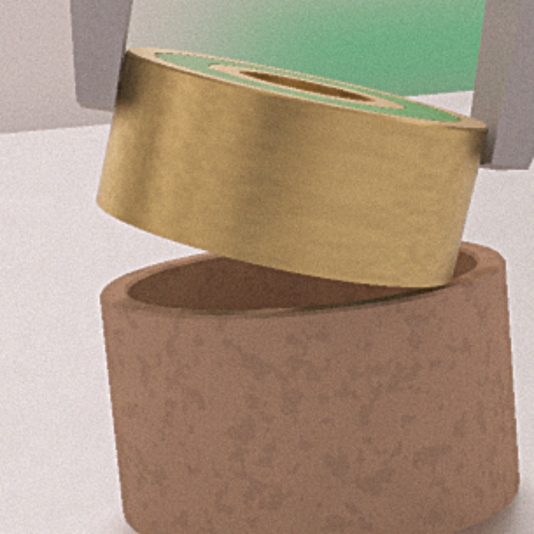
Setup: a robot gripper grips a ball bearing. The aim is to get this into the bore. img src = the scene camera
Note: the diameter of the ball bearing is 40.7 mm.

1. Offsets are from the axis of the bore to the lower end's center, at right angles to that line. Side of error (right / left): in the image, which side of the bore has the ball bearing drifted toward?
Left
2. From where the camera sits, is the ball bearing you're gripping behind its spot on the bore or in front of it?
In front
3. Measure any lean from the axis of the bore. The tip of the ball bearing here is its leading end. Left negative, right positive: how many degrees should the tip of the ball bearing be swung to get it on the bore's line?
17°
